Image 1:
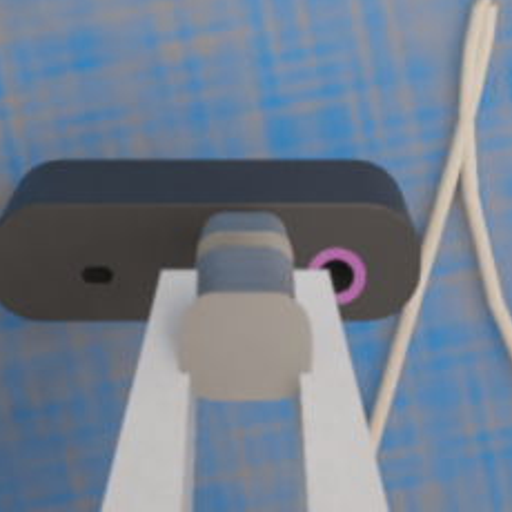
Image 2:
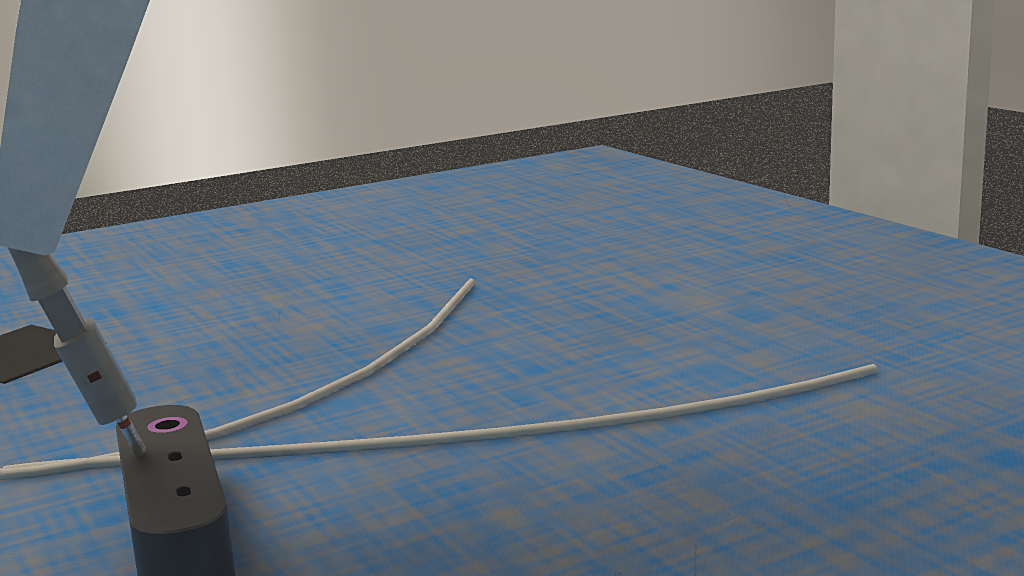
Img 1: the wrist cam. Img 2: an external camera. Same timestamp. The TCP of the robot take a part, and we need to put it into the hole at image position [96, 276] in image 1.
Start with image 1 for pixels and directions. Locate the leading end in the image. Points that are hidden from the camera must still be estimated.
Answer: [243, 234]
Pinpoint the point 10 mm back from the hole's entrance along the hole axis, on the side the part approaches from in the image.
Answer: [86, 310]
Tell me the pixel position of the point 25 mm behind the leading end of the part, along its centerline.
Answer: [244, 259]
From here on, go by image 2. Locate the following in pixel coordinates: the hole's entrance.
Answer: [183, 490]
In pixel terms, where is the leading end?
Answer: [140, 451]
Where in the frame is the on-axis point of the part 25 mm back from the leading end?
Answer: [90, 362]
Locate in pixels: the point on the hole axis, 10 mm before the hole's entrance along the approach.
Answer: [178, 448]
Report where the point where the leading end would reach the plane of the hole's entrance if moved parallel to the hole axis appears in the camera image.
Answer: [141, 453]
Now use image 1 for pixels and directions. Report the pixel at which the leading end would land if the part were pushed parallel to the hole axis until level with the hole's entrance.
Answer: [243, 232]
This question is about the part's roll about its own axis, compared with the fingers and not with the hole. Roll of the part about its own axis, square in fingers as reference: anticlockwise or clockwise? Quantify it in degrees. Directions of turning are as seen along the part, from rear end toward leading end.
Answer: 0°
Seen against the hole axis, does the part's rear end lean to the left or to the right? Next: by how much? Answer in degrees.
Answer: left, 3°
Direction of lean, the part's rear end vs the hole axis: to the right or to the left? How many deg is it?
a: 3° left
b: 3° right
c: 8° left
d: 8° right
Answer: a
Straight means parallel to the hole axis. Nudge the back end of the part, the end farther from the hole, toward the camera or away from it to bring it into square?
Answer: Away from it
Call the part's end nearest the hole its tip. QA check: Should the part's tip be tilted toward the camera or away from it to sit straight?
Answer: The tip should be tilted 19° toward the camera.
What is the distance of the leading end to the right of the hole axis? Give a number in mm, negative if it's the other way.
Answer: 23
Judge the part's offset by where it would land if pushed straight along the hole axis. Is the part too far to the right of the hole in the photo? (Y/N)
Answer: Y
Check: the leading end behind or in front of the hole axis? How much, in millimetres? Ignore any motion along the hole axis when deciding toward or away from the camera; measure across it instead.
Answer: in front, 11 mm
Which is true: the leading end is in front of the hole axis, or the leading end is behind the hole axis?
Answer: in front
